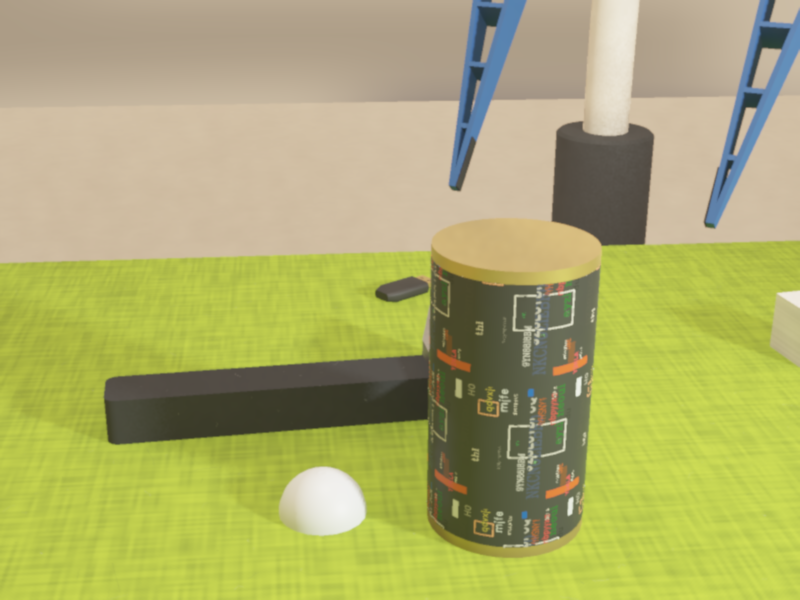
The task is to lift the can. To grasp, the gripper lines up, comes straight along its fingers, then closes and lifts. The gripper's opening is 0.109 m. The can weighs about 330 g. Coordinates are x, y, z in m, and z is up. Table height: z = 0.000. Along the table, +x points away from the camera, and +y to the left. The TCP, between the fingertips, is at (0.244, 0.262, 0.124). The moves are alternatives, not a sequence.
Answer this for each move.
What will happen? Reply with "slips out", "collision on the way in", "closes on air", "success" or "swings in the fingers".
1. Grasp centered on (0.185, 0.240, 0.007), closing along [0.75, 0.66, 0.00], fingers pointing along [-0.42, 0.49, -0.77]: collision on the way in
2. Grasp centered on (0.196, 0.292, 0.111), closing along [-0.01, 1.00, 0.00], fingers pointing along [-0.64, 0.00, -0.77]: success
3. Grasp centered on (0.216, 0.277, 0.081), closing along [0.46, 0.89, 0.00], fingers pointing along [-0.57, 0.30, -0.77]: slips out
